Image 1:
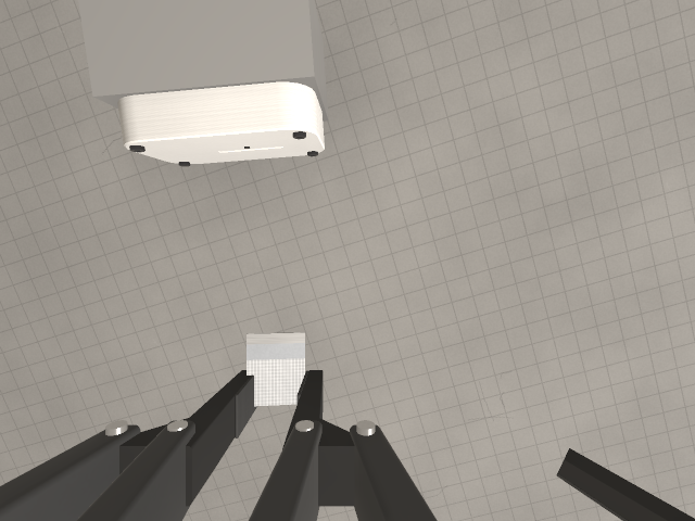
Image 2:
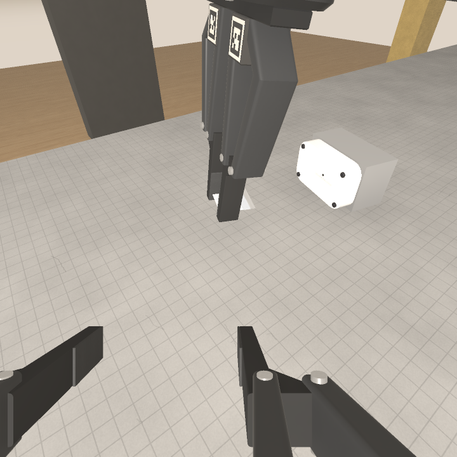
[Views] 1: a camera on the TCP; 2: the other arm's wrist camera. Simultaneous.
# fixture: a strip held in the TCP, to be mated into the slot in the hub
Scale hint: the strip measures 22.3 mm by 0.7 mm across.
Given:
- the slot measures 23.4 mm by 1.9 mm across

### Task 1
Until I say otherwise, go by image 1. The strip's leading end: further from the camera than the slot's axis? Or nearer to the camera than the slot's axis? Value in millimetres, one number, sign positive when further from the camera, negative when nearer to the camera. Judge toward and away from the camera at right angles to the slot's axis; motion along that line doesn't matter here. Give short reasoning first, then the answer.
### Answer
Image 1: leading end at x=276, y=333, slot at x=250, y=149
Image 2: leading end at x=250, y=198, slot at x=322, y=179
Let g be the gap along the axis, d the offset away from image 1's camera, and s the offset to the right in image 1
s ≈ 2.6 mm
In image 1 it looks 67.2 mm out along the axis: 0.98 g + 0.22 d = 67.2
In image 2 it looks 0.3 mm across the axis (down is positive): 0.57 d + 0.82 s = 0.3
Solving: g = 69.3 mm, d = -3.2 mm
So: -3.2
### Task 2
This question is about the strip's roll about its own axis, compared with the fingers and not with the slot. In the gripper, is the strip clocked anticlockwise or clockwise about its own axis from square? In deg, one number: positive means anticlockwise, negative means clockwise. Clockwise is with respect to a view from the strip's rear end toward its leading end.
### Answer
-6
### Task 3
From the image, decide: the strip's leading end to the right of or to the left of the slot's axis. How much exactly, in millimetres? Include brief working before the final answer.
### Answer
Leading end at x=276, y=333, slot at x=250, y=149
Gap along the axis ≈ 69.6 mm
Pushed straight in, it lands at x=257, y=147
Its miss has a component of 7.3 px to the right
Scale that way ≈ 2.84 px/mm
Offset = 7.3 / 2.84 = 2.6 mm
So: 2.6 mm right
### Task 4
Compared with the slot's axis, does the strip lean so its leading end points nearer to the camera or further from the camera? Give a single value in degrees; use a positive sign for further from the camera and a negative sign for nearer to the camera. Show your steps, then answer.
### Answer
Leading end at x=276, y=333
20 mm back along its center line: x=276, y=384
If it were straight, that would be at x=280, y=382
The difference has a component of 2.3 px nearer to the camera
At about 1.19 px/mm, that's 2.3 / 1.19 = 1.9 mm
Its rear end leans asin(1.9 / 20) = 5° that way, so its leading end points further from the camera
So: 5
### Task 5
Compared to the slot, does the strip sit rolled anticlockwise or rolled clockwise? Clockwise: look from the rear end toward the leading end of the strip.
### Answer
clockwise
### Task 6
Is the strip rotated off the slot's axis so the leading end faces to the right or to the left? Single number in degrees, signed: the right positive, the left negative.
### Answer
5
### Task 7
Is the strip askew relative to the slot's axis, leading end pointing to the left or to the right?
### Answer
right
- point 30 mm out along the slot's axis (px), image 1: x=259, y=231
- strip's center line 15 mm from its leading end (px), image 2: x=231, y=200
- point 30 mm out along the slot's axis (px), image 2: x=291, y=187
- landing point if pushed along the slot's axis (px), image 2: x=325, y=178
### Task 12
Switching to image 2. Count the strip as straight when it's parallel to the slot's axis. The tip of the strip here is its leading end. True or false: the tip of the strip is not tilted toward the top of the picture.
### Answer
True
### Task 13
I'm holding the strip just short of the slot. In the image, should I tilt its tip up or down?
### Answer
Up
